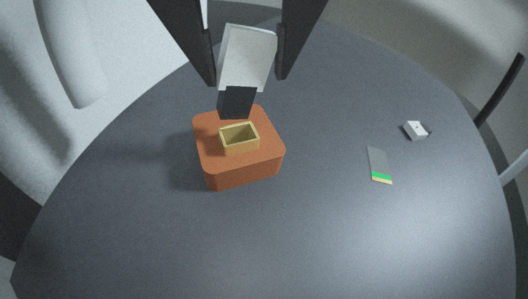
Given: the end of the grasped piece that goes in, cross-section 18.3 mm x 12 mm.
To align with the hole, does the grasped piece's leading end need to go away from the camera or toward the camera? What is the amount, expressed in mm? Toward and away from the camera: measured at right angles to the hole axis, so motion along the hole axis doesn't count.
5.4 mm toward

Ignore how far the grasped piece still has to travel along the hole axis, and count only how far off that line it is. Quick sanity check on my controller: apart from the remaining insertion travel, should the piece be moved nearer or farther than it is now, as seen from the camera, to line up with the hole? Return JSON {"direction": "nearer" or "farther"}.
{"direction": "nearer"}

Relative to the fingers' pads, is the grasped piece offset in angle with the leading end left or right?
left

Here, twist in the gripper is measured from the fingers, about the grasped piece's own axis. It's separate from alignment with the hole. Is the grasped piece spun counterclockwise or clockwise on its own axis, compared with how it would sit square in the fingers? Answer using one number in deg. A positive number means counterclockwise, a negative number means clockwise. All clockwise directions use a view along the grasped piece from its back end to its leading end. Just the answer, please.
+14

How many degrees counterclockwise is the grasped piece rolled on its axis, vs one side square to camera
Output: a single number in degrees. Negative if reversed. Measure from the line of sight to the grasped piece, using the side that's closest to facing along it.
+22

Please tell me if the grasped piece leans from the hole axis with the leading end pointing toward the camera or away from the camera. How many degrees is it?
6 degrees toward

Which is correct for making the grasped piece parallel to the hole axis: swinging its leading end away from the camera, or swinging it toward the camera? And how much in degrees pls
6 degrees away

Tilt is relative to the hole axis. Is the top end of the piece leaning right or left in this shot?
Right.
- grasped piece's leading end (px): (231, 114)
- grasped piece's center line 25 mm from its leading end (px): (240, 78)
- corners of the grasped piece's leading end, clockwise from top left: (216, 108), (241, 108), (247, 119), (220, 119)
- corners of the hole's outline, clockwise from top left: (220, 128), (249, 122), (256, 137), (226, 144)
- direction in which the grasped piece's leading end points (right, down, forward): [-0.29, 0.68, 0.68]
